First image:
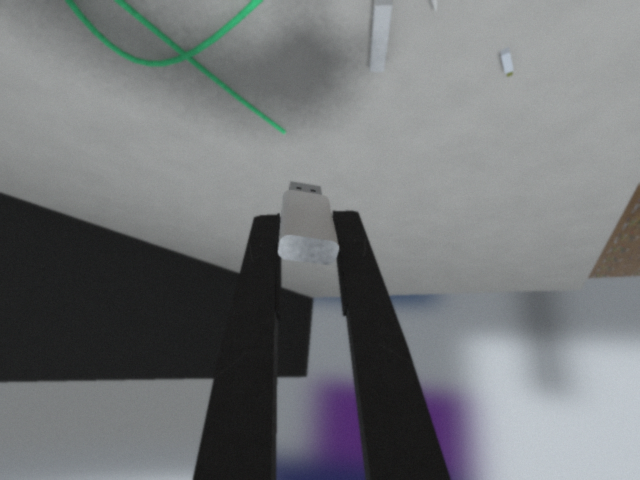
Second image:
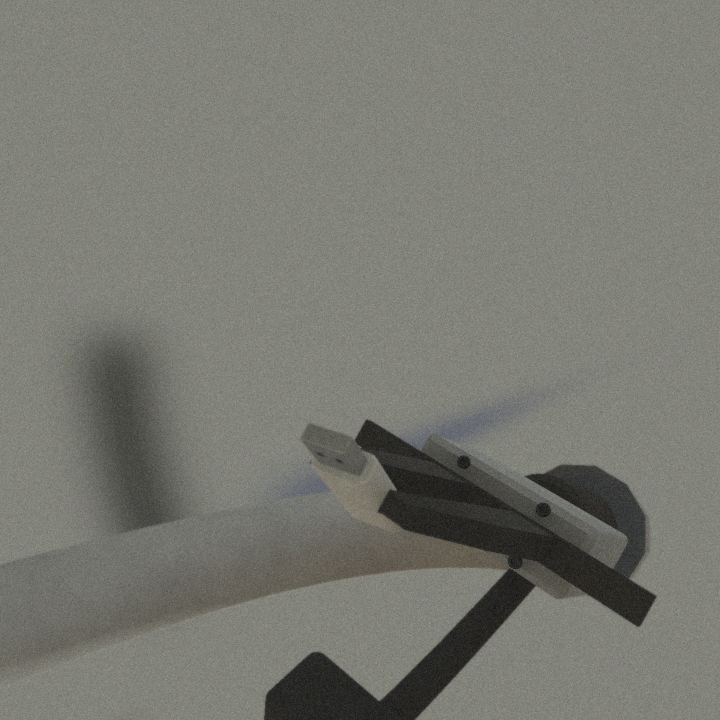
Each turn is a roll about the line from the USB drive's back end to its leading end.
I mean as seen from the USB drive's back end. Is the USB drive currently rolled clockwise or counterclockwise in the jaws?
Clockwise
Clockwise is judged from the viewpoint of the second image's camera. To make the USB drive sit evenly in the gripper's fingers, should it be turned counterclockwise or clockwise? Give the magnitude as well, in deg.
13.4° clockwise
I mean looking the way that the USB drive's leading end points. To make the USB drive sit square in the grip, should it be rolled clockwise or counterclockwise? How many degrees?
13.4° counterclockwise
